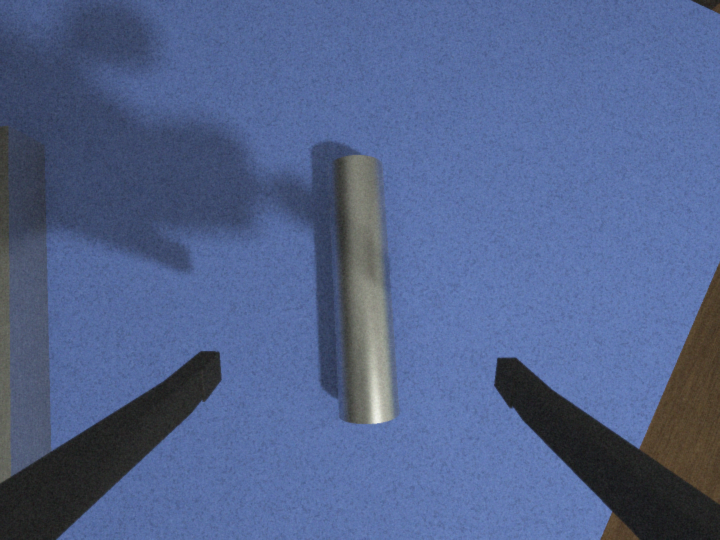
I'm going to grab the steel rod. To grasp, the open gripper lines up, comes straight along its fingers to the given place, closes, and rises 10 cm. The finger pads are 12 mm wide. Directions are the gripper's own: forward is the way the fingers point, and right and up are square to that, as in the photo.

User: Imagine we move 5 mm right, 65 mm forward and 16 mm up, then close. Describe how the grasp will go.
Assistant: It's held firmly, and lifts cleanly.

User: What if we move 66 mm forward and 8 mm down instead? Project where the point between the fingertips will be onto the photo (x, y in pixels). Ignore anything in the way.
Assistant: (359, 322)

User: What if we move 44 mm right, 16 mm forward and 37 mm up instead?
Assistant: (469, 266)
